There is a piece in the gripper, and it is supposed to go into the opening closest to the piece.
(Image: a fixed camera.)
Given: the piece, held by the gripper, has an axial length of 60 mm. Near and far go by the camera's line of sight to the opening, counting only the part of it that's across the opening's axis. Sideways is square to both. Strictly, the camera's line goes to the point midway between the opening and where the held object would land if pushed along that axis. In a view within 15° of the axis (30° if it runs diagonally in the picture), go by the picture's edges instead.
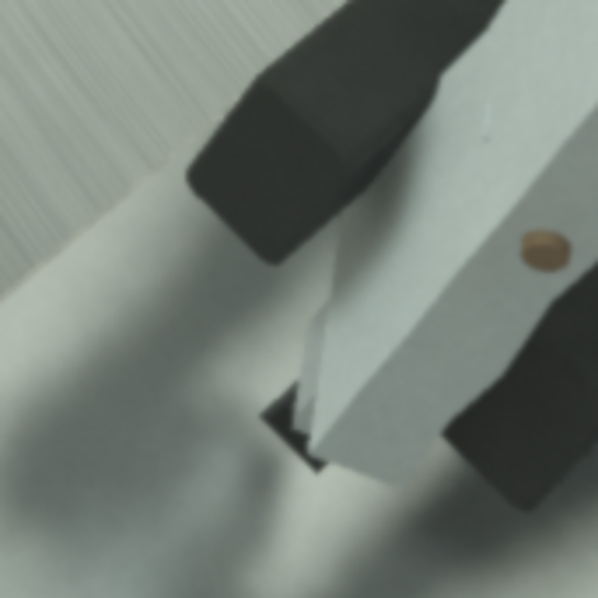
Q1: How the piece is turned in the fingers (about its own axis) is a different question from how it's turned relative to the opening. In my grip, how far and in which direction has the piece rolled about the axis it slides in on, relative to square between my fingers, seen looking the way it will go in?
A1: 31° counterclockwise

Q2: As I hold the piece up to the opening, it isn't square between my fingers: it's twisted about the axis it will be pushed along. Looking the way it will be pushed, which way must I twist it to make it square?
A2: Clockwise

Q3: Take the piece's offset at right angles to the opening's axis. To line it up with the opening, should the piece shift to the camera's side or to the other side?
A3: the other side

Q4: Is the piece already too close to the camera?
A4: Yes

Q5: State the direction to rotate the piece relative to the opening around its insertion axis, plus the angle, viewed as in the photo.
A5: clockwise, 31°

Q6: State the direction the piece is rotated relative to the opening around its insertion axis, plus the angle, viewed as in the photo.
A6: counterclockwise, 31°

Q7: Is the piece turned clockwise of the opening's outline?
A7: No.
